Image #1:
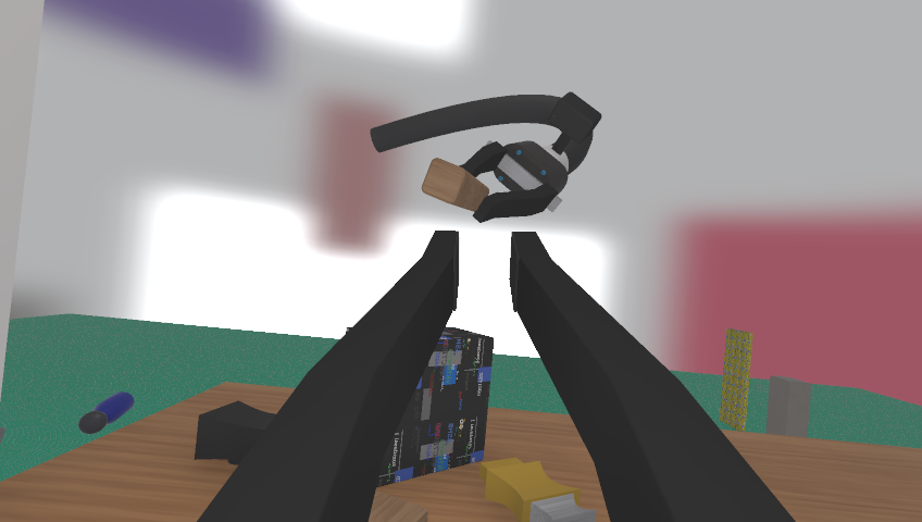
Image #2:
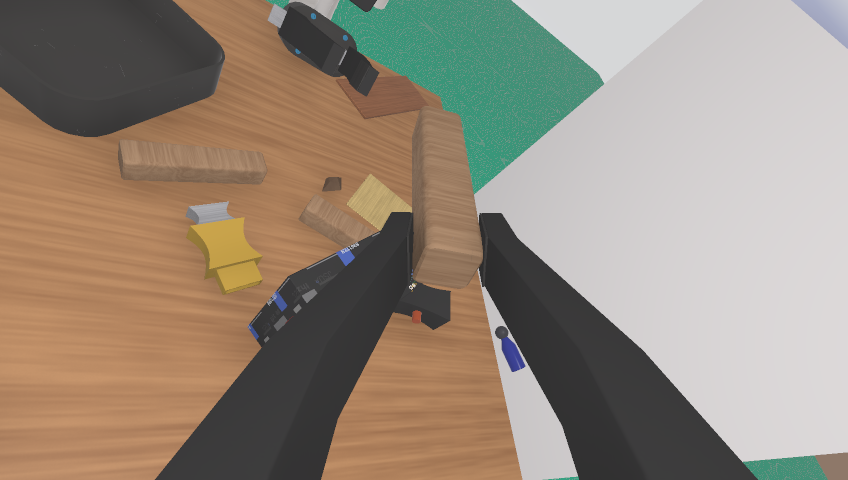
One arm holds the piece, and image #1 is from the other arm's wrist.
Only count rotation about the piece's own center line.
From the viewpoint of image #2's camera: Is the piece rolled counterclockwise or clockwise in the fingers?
Clockwise

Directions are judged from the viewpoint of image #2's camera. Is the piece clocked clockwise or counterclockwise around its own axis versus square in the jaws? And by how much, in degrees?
Clockwise, 18°

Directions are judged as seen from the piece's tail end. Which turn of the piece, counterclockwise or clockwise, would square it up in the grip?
Counterclockwise

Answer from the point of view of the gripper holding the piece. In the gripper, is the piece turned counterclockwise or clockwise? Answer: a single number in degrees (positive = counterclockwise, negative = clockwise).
-18

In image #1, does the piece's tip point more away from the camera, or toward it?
Toward
